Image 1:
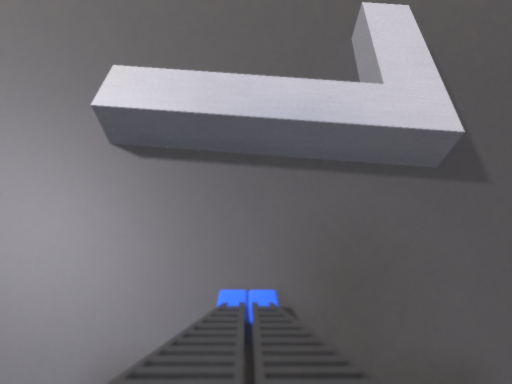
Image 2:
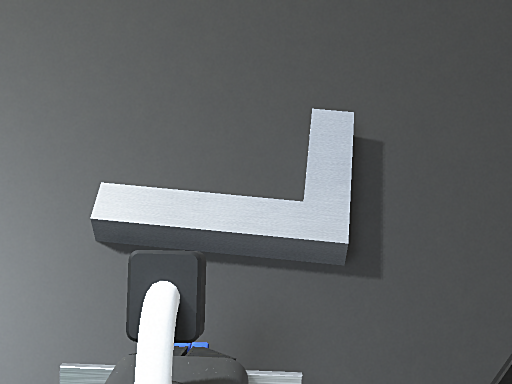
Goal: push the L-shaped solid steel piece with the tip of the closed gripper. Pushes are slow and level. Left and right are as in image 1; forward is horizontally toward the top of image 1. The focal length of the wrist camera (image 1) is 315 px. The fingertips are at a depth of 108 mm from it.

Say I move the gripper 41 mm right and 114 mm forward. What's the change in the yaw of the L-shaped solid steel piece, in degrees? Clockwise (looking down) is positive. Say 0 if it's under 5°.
0

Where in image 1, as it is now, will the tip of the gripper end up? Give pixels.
(324, 91)
